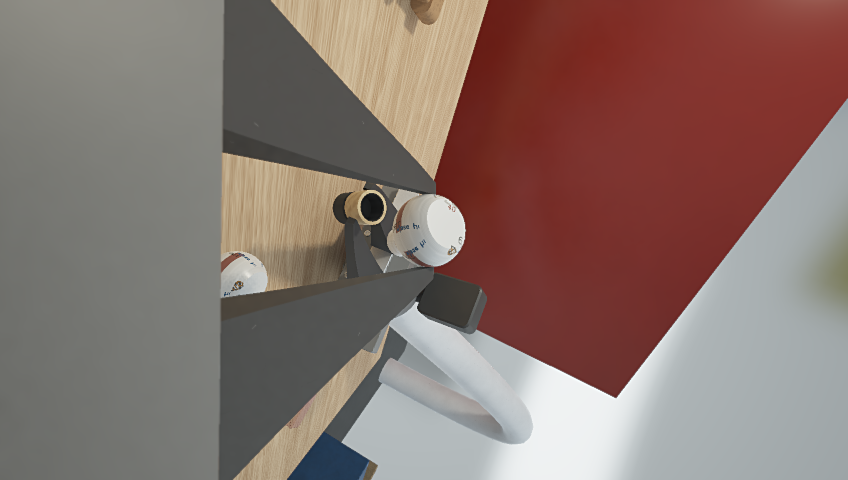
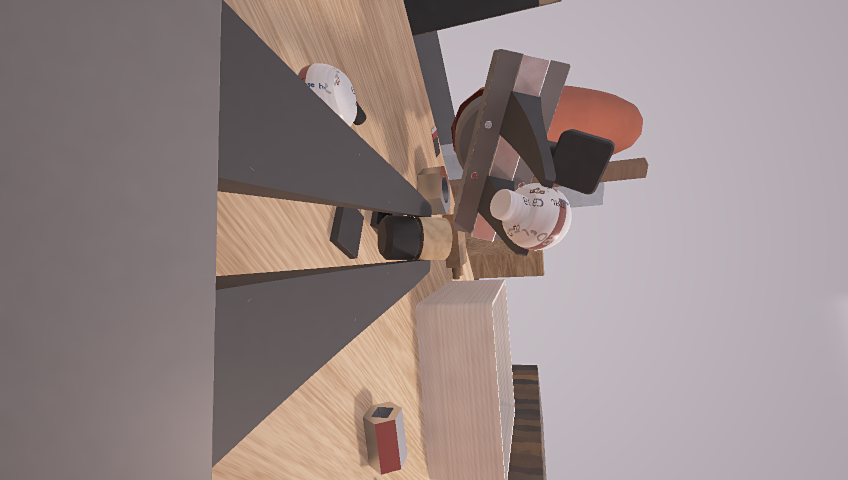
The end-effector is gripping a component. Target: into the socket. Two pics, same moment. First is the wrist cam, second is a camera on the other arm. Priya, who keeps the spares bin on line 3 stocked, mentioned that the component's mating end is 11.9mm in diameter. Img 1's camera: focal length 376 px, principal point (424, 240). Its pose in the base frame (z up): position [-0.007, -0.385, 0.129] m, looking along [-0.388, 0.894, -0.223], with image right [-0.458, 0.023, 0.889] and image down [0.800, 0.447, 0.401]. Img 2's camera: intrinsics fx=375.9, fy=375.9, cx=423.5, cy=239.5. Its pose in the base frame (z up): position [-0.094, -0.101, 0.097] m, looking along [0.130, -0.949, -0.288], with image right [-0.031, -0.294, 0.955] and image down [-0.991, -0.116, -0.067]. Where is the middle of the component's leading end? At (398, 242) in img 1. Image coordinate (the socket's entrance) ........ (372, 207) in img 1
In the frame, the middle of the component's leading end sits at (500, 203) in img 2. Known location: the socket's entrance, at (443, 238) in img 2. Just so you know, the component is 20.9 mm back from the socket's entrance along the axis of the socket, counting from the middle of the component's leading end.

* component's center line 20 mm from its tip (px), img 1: (428, 230)
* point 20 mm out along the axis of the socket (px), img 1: (400, 205)
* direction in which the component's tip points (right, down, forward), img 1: [-0.63, 0.23, 0.74]
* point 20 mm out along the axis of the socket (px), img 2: (488, 239)
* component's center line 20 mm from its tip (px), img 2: (535, 216)
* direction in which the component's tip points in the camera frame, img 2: [-0.83, -0.23, -0.51]
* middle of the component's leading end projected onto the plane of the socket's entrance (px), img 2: (451, 200)
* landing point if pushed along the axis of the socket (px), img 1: (369, 240)
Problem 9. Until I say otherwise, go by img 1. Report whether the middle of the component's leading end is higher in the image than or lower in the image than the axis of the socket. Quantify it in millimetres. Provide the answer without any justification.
15.4 mm lower
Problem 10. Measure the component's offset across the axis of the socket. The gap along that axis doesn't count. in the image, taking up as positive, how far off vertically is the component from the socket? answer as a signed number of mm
-15.4 mm
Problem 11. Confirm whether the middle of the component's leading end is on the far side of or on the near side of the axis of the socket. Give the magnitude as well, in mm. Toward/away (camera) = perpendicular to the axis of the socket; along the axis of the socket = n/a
1.6 mm to the near side
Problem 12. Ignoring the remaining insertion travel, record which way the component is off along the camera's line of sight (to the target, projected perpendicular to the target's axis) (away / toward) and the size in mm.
Toward, 1.6 mm
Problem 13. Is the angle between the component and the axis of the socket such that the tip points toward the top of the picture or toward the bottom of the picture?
down
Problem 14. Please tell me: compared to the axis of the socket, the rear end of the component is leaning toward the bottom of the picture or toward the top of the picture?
up
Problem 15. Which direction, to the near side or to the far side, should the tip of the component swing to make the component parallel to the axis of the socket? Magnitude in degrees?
2° to the near side
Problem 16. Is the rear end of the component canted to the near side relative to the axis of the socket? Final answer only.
yes
